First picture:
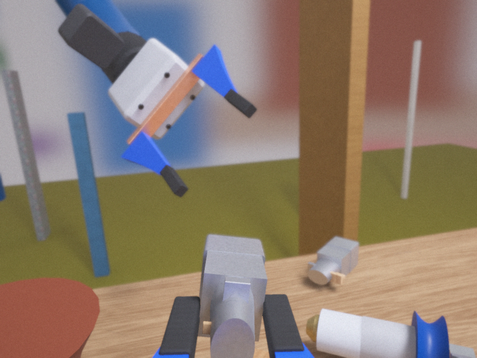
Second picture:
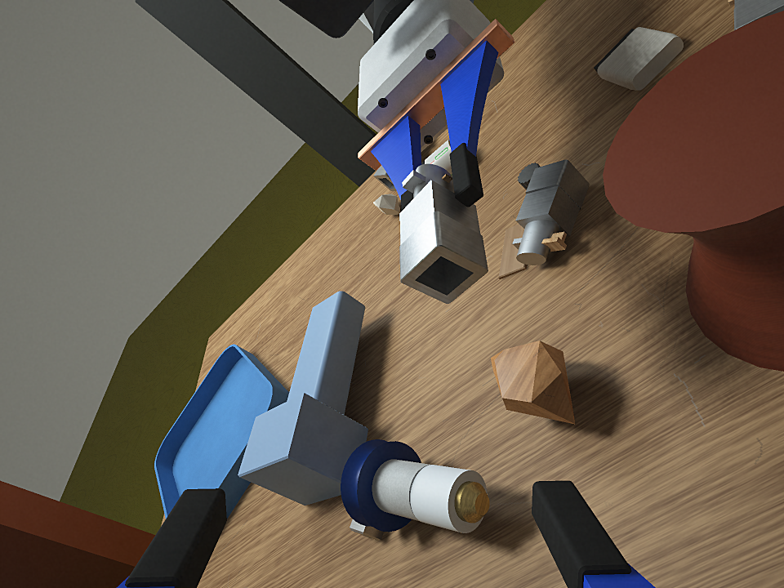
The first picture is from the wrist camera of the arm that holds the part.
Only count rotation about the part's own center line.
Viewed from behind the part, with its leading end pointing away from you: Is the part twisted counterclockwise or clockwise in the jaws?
Clockwise
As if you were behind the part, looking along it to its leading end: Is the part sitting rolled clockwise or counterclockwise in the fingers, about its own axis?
Clockwise
